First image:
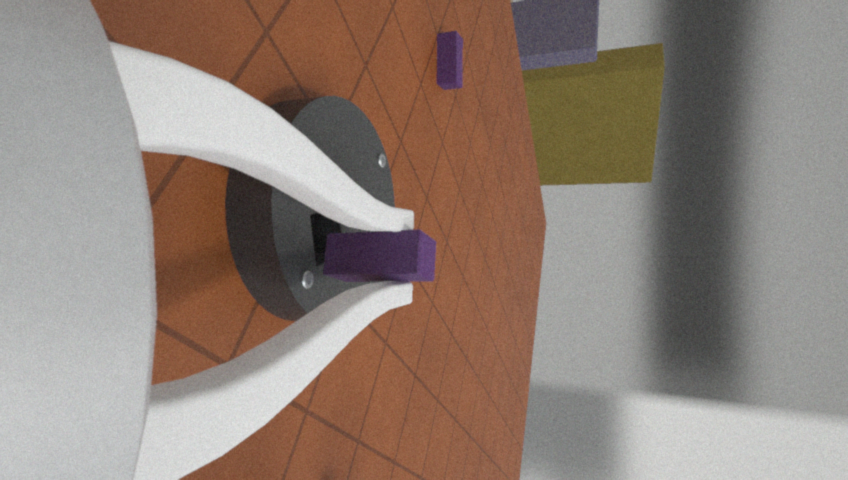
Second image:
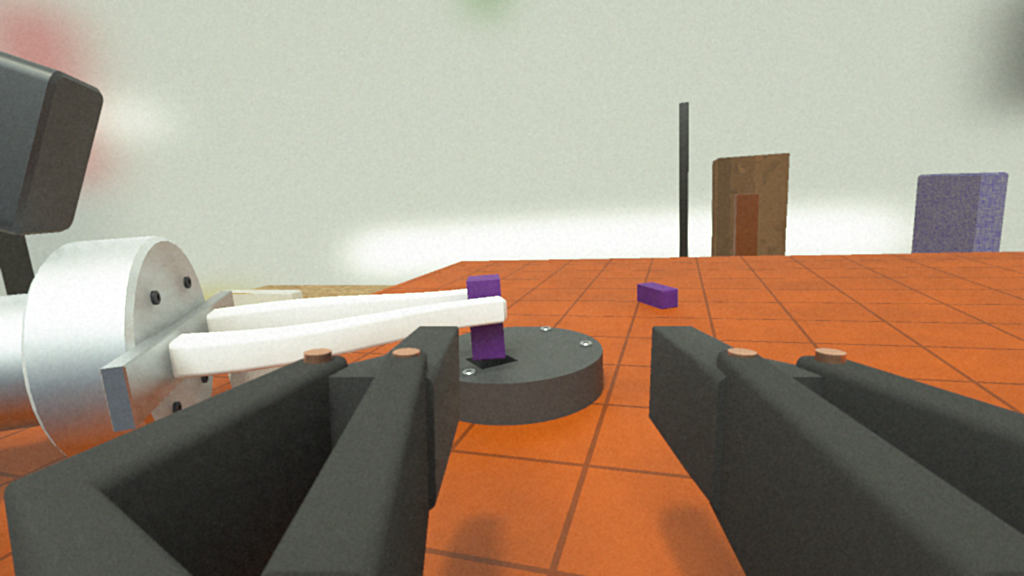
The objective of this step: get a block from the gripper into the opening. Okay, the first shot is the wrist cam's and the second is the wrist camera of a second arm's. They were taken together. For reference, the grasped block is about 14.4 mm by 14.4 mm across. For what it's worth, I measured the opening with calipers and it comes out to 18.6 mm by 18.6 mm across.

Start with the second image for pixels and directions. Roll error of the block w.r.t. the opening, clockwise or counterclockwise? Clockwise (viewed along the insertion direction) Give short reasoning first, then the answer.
Across its tip, its midline runs from (475, 356) to (503, 354)
Matched to the opening, that would run from (476, 358) to (502, 353)
So it's rolled about 27° clockwise
Answer: Clockwise
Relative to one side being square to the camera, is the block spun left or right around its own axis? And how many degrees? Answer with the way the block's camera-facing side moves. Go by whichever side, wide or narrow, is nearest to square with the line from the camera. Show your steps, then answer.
Across its tip, its midline runs from (475, 356) to (503, 354)
Square to the camera, that would run from (475, 357) to (503, 354)
So it's rolled about 2° left
Answer: Left, 2 degrees
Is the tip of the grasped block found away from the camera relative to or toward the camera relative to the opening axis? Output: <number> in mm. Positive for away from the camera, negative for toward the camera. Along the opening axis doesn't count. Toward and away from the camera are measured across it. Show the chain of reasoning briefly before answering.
The second image: tip at (489, 355), opening at (491, 359)
The first image: tip at (335, 258), opening at (327, 235)
Let g be the gap along the axis, d the offset away from the second image's camera, and s the offset to the right in the second image
s ≈ -0.6 mm
In the second image it looks 1.9 mm out along the axis: 0.95 g + 0.32 d = 1.9
In the first image it looks 8.2 mm across the axis (down is positive): -0.97 d + 0.23 s = 8.2
Solving: g = 4.9 mm, d = -8.6 mm
Answer: -8.6
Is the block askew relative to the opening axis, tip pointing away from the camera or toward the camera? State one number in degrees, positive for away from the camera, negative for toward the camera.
-3
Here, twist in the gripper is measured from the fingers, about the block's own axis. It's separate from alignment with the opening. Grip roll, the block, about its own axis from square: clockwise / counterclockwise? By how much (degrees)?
Clockwise, 14 degrees
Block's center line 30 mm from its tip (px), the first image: (412, 256)
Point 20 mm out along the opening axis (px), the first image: (376, 235)
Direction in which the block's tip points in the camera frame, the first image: [-0.93, 0.04, 0.37]
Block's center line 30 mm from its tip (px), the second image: (484, 289)
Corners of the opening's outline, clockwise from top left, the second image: (464, 358), (499, 350), (518, 360), (482, 369)
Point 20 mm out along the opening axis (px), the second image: (488, 318)
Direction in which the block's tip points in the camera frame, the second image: [0.07, 0.99, 0.14]
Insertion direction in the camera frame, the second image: [0.06, 0.98, 0.19]
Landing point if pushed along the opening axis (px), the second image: (490, 366)
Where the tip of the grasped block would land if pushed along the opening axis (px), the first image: (323, 258)
